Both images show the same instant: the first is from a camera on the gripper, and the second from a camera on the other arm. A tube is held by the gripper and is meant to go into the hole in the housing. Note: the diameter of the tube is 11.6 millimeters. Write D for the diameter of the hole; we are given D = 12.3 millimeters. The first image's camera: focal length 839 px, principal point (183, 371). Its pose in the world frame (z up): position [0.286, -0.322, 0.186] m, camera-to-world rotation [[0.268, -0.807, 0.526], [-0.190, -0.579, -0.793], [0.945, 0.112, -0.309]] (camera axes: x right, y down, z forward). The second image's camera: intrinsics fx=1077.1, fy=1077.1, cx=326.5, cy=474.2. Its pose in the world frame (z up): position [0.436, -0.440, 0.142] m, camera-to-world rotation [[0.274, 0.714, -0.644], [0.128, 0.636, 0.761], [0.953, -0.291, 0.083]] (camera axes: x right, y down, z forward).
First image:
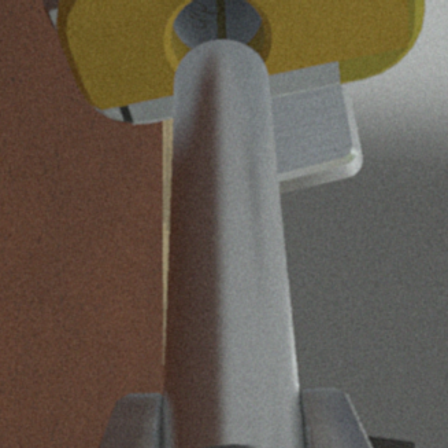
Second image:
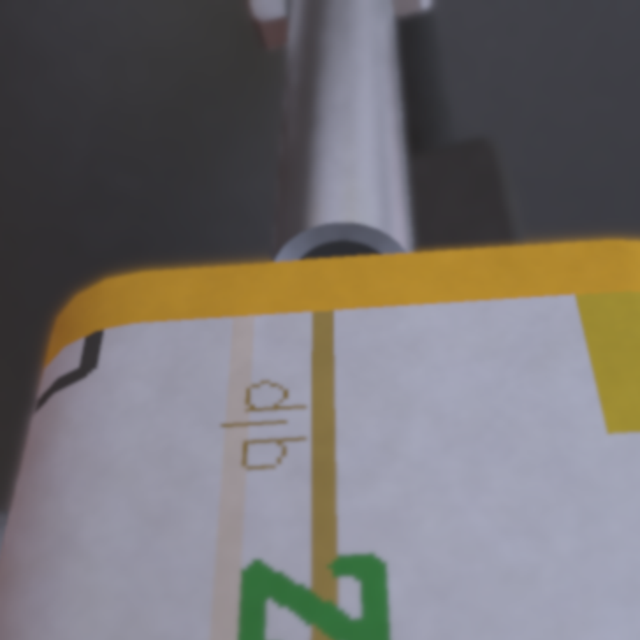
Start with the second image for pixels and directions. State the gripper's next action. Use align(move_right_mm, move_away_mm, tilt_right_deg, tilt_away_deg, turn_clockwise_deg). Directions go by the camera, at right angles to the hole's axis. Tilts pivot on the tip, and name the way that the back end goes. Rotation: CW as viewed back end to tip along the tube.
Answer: align(-0.3, -0.2, -1, -4, 0)
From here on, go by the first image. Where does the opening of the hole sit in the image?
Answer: (217, 42)
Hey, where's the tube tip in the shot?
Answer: (221, 84)
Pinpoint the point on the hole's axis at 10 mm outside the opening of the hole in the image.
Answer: (219, 88)
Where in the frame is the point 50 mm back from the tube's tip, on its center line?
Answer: (231, 403)
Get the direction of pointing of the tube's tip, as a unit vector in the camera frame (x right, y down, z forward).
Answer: [0.01, -0.76, 0.65]
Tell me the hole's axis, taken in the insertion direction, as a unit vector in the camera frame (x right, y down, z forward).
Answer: [0.00, -0.81, 0.59]
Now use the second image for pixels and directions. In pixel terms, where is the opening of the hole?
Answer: (341, 367)
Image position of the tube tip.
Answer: (342, 285)
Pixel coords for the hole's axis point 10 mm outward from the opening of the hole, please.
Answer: (339, 278)
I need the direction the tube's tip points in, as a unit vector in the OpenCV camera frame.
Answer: [-0.01, 0.72, -0.70]
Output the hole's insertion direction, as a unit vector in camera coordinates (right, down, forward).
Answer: [0.01, 0.77, -0.64]
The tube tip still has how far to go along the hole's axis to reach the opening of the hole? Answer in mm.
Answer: 9.4 mm
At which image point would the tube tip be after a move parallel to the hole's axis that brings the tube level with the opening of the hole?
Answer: (345, 368)
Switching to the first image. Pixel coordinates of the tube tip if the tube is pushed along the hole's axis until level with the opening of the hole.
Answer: (219, 40)
